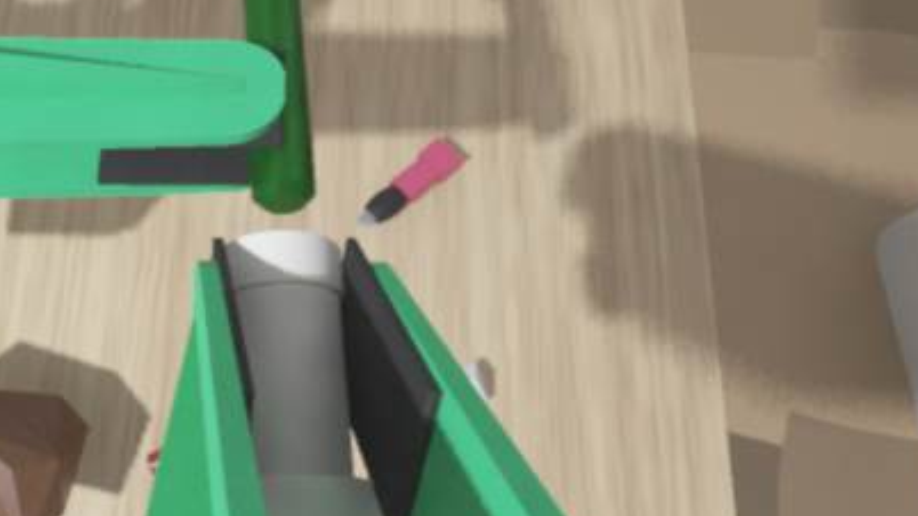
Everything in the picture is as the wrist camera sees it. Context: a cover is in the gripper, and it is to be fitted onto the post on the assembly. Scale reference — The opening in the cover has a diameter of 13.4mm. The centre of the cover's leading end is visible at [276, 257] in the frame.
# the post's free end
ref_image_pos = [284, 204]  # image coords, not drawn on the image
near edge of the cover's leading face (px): [273, 229]
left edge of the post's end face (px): [262, 206]
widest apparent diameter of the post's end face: 44 px
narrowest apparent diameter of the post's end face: 20 px
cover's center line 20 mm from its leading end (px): [283, 381]
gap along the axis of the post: 20.8 mm
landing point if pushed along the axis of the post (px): [269, 142]
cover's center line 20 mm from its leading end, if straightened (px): [283, 381]

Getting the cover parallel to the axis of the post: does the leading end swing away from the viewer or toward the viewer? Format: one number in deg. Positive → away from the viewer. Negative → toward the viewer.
0

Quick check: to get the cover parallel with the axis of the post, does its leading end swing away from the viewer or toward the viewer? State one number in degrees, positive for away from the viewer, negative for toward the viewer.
0

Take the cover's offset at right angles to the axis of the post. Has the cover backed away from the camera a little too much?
No

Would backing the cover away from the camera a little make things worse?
No
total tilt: 0°
